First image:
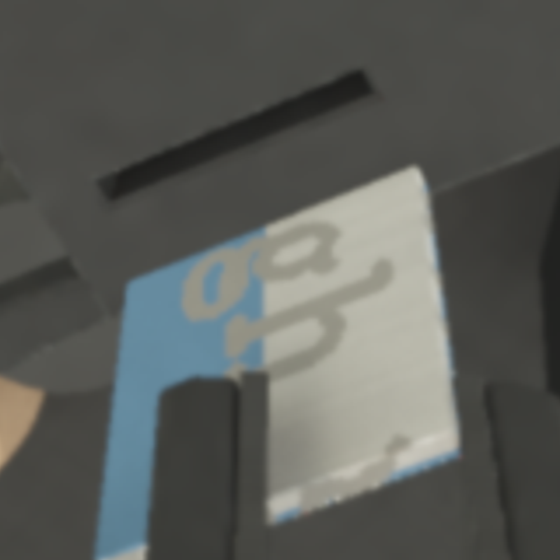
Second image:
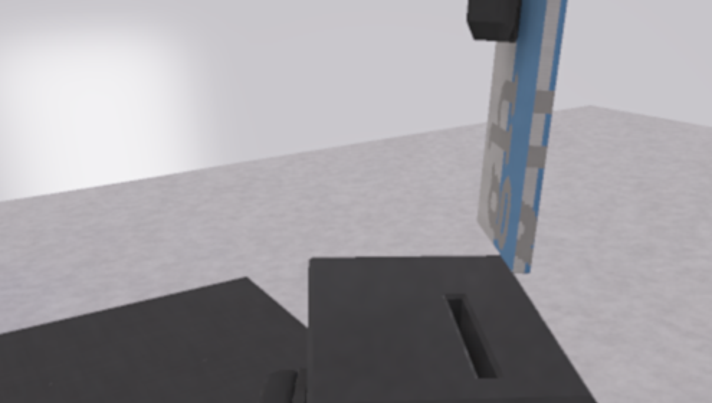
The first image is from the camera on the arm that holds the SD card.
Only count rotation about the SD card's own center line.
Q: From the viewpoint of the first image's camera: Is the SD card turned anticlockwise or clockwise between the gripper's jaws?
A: Anticlockwise
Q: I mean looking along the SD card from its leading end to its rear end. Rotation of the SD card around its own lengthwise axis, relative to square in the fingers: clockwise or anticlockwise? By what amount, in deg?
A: Clockwise, 27°
